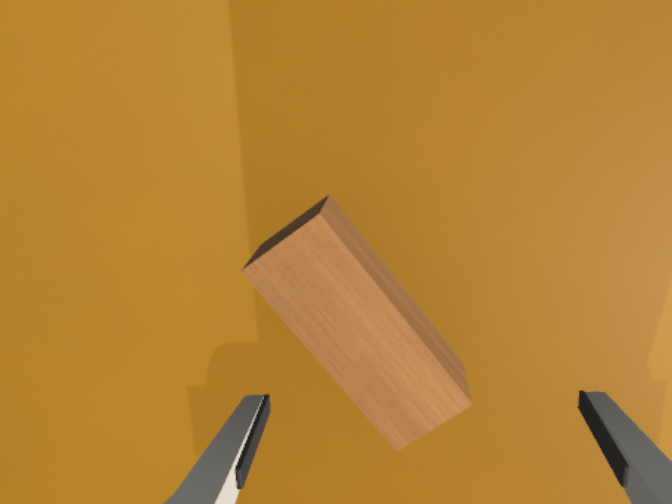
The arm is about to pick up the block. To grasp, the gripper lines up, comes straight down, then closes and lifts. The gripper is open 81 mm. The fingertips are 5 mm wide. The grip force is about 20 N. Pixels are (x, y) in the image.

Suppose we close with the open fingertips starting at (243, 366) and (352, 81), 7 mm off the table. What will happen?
It slips out as the fingers close.
